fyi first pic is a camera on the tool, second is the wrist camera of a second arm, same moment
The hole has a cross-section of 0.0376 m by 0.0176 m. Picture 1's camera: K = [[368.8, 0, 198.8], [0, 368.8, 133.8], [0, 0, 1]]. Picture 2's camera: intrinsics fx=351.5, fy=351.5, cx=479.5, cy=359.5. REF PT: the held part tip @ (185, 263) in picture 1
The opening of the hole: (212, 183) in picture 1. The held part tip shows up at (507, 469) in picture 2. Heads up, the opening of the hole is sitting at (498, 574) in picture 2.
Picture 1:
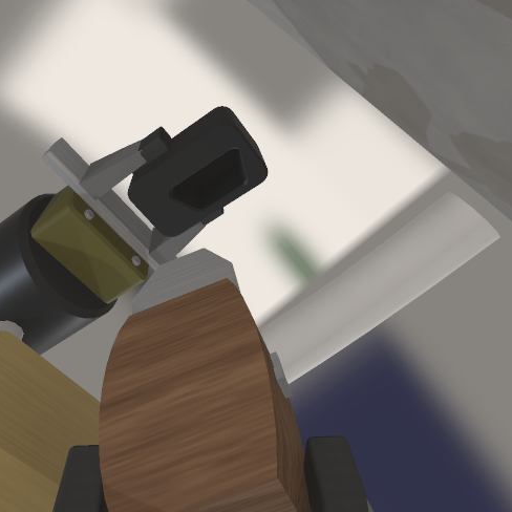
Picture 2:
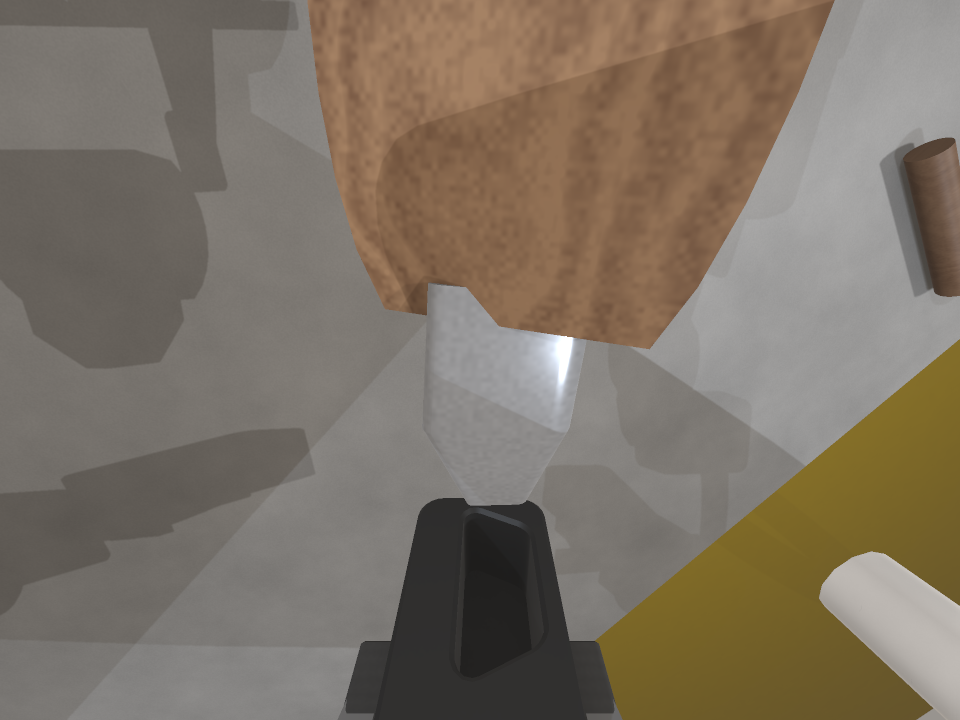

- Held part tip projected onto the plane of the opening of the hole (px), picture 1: (187, 200)
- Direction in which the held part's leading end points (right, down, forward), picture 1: [-0.12, -0.39, 0.91]
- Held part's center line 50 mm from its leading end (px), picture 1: (204, 419)
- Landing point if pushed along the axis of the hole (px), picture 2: (500, 647)

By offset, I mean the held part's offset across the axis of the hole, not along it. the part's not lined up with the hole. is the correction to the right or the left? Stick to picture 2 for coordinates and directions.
to the left

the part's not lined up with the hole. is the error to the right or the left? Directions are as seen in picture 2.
to the right

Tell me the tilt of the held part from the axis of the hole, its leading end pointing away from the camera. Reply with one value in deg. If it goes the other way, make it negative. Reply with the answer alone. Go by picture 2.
-4

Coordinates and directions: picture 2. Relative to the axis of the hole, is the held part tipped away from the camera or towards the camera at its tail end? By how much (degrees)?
Away, 4°
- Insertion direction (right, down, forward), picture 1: [-0.02, -0.36, 0.93]
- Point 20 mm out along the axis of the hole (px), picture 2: (500, 507)

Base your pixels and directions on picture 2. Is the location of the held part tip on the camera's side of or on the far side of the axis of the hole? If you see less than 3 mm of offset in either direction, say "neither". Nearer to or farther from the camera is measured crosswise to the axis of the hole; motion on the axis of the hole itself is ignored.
Camera's side

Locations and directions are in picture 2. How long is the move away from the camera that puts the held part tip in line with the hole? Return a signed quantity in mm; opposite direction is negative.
14.4

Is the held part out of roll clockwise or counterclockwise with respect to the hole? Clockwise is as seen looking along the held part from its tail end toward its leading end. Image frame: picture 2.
Clockwise

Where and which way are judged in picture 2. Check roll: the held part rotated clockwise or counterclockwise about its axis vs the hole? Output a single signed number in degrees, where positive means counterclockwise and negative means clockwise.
-15

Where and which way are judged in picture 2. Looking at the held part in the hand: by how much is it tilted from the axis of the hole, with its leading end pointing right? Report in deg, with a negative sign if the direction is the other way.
-5

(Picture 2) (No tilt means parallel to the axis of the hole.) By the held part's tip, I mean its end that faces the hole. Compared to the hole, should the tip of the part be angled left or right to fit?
Right.
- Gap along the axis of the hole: 42.0 mm
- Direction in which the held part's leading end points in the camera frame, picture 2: [-0.09, 0.94, 0.32]
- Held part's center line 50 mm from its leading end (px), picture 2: (566, 35)
